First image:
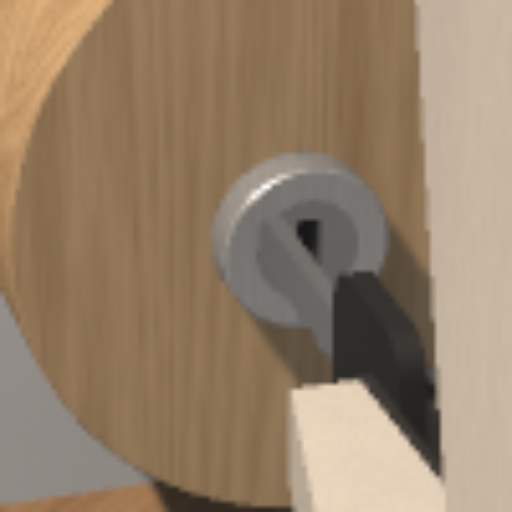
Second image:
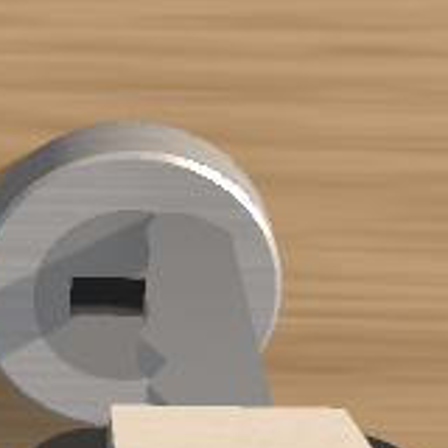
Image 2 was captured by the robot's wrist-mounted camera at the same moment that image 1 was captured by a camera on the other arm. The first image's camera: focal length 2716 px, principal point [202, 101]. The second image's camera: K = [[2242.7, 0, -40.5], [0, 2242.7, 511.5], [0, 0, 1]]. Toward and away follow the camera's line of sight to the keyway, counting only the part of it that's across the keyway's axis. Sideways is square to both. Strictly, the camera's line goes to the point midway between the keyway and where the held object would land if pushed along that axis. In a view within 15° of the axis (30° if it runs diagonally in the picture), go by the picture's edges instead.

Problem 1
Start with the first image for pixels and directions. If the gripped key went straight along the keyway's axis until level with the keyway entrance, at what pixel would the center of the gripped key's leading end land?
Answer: [266, 235]

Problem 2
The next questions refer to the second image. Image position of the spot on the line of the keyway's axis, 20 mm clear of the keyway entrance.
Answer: [147, 441]

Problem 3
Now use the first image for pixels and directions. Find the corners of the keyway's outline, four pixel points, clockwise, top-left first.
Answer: [296, 221], [319, 218], [318, 277], [296, 280]

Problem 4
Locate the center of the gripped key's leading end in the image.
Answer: [266, 235]

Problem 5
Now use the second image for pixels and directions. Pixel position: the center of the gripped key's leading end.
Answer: [171, 227]

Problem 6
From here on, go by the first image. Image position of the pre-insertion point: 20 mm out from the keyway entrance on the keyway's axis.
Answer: [361, 318]

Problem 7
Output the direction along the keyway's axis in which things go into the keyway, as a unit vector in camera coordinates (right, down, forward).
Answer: [-0.28, -0.36, 0.89]

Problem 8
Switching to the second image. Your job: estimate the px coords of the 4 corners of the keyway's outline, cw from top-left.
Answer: [71, 276], [186, 278], [183, 316], [69, 314]

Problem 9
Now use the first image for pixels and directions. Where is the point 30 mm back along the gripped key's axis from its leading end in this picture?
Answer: [343, 342]

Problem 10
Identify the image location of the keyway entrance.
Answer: [307, 249]

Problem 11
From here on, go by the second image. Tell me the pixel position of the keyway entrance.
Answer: [127, 296]

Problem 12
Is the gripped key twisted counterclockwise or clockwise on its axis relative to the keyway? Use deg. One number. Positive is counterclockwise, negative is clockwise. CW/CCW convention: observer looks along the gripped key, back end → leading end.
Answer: 0

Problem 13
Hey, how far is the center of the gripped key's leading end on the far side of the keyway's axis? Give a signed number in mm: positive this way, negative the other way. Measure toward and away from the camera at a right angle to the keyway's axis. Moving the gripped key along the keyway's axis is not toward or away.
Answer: -4.8

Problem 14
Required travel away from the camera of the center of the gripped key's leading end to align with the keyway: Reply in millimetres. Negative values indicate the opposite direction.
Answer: 4.8

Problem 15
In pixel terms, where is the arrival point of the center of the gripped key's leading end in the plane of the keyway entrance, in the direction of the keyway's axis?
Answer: [171, 226]

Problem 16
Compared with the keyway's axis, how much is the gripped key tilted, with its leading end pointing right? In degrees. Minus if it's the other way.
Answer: 0

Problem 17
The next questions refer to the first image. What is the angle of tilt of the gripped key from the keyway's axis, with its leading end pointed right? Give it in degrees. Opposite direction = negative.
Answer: 1
